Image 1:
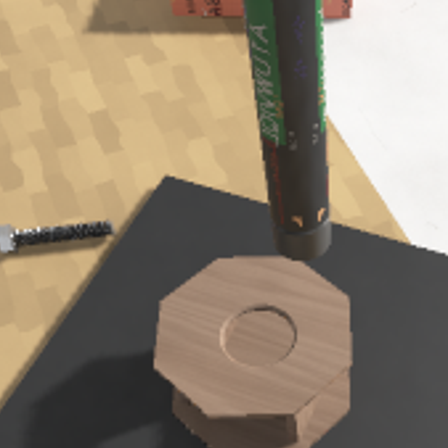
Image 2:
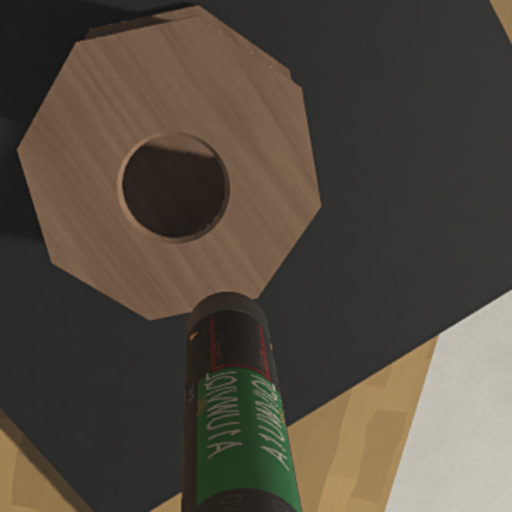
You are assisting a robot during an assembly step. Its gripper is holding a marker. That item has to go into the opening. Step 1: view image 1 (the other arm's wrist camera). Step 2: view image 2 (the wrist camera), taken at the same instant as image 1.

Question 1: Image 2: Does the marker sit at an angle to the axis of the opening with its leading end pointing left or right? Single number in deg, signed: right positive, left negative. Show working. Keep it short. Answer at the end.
Leading end at (227, 328)
50 mm back along its center line: (238, 477)
If it were straight, that would be at (239, 486)
The difference has a component of 1.4 px left
At about 8.67 px/mm, that's 1.4 / 8.67 = 0.2 mm
Its tail end leans asin(0.2 / 50) = 0° that way
So: 0
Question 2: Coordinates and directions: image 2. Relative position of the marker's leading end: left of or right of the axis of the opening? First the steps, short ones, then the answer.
Leading end at (227, 328), opening at (173, 188)
Gap along the axis ≈ 43.1 mm
Pushed straight in, it lands at (220, 249)
Its miss has a component of 46.6 px right
Scale that way ≈ 5.06 px/mm
Offset = 46.6 / 5.06 = 9.2 mm
So: right
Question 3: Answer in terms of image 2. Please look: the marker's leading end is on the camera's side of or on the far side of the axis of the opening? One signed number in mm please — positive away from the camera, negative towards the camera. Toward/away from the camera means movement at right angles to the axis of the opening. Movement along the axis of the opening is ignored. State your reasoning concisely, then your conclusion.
Image 2: leading end at (227, 328), opening at (173, 188)
Image 1: leading end at (302, 243), opening at (258, 335)
Let g be the gap along the axis, d the offset away from image 2's camera, and s the offset to the right in image 2
s ≈ 9.2 mm
In image 2 it looks 20.9 mm out along the axis: 0.23 g + 0.97 d - 0.1 s = 20.9
In image 1 it looks 19.4 mm out along the axis: 0.59 g - 0.74 d + 0.33 s = 19.4
Solving: g = 43.1 mm, d = 12.3 mm
So: 12.3
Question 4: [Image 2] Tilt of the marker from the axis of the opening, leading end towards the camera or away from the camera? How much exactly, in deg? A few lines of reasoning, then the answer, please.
If it were straight, the marker would be seen about 22° from end-on
It's seen about 20° from end-on
Its tail end leans 22 - 20 = 2° towards the camera, so its leading end points away from the camera
So: away, 2°
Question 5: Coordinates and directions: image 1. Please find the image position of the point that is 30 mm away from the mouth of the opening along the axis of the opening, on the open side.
(246, 264)
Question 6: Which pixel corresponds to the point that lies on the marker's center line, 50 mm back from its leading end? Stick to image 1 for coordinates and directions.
(285, 36)
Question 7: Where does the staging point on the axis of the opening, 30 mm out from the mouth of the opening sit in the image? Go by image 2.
(170, 231)
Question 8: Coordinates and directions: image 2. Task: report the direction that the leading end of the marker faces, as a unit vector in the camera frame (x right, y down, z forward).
[-0.05, -0.43, 0.90]
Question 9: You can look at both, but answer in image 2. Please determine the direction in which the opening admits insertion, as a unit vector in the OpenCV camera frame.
[-0.05, -0.45, 0.89]
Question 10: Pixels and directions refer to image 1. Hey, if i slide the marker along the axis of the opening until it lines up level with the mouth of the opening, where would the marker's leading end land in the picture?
(308, 349)
